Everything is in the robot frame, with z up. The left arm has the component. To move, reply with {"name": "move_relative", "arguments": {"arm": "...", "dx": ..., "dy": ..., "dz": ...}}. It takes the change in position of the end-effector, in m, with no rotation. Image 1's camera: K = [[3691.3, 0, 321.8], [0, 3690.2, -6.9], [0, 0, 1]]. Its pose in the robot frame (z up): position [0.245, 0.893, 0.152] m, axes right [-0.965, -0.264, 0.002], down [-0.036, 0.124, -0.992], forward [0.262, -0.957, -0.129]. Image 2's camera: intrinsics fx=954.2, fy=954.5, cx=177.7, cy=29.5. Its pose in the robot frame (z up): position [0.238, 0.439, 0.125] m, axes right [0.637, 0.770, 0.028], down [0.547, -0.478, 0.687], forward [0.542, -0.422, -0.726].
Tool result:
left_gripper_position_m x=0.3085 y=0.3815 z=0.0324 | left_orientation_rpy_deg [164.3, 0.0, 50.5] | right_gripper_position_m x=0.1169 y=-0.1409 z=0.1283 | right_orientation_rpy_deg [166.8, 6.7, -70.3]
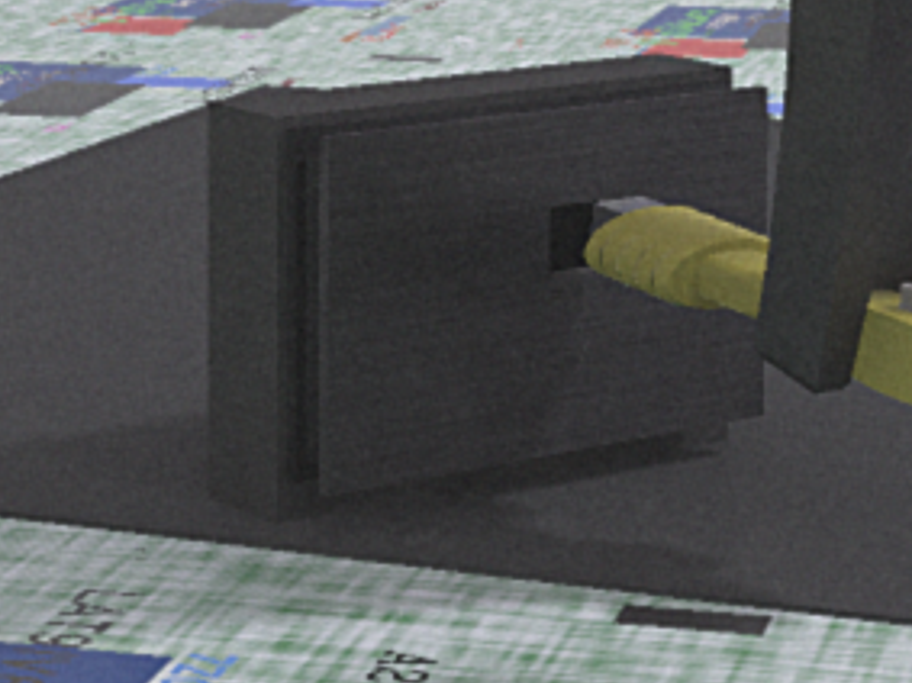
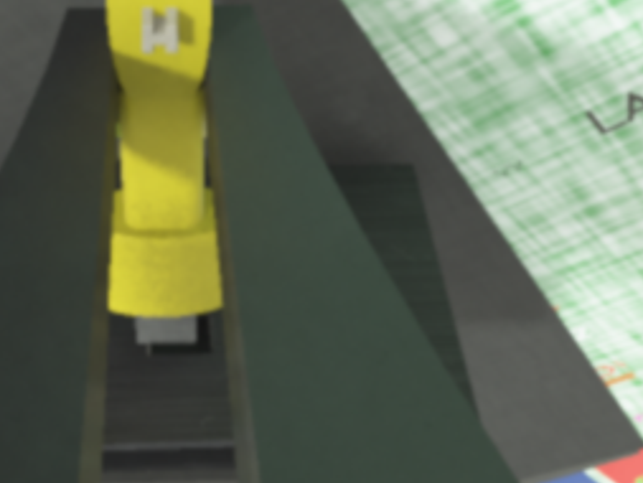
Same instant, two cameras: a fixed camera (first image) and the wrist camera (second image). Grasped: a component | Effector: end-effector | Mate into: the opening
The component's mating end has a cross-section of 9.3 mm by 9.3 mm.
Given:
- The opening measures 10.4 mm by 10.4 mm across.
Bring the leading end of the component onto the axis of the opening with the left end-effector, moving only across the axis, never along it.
{"name": "move_relative", "arguments": {"arm": "left", "dx": 0.0015, "dy": 0.0018, "dz": -0.0022}}

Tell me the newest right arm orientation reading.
[166.8, 6.7, -70.3]
